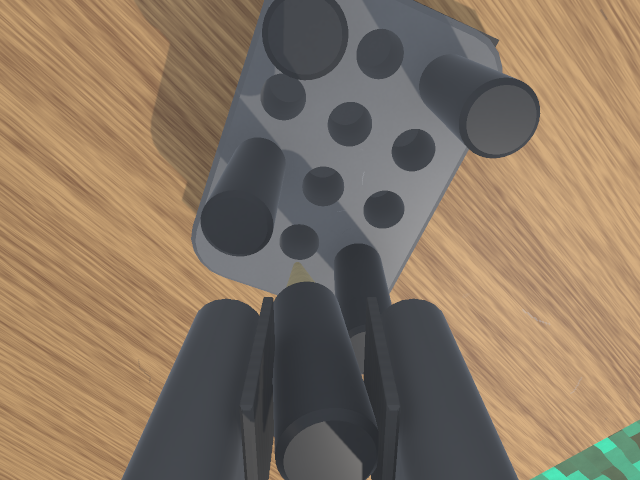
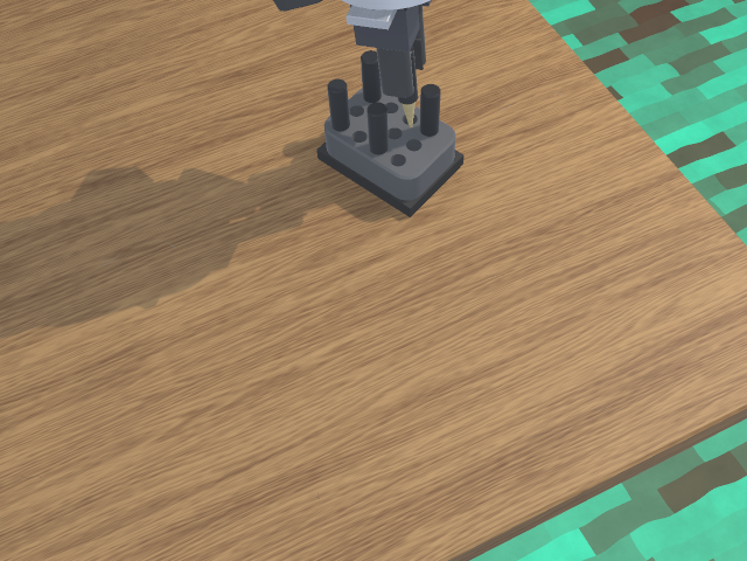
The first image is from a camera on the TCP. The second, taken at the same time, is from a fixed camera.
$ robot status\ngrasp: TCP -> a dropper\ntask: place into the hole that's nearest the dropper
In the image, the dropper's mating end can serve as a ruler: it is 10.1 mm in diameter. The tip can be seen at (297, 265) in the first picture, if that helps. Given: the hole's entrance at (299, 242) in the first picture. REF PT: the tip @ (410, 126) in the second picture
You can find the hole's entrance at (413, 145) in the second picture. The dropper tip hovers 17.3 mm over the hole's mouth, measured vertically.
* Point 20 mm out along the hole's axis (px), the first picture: (296, 279)
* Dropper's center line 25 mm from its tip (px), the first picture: (305, 315)
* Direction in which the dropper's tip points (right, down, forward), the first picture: [-0.11, -0.33, 0.94]
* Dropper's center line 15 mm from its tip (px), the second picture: (409, 109)
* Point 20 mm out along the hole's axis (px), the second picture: (414, 125)
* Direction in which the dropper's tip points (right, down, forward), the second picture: [0.11, 0.65, 0.75]
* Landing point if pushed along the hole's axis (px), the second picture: (410, 144)
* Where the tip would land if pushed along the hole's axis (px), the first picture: (300, 234)

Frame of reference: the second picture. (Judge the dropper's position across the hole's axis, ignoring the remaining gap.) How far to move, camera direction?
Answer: 0.9 mm toward the camera.

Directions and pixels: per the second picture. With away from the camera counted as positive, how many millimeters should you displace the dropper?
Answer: -0.9 mm

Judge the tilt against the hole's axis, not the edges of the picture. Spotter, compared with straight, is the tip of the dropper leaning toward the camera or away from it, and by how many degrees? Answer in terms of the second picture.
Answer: Toward the camera, 8°

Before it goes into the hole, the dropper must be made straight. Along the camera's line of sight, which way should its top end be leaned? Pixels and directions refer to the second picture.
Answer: Toward the camera

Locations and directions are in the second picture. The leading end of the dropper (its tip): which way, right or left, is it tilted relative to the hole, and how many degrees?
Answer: Right, 5°

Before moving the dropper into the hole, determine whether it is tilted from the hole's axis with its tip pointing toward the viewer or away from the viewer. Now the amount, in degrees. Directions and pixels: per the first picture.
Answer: 7 degrees away

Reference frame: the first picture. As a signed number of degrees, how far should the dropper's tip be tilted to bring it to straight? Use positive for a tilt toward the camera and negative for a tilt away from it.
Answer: +7°
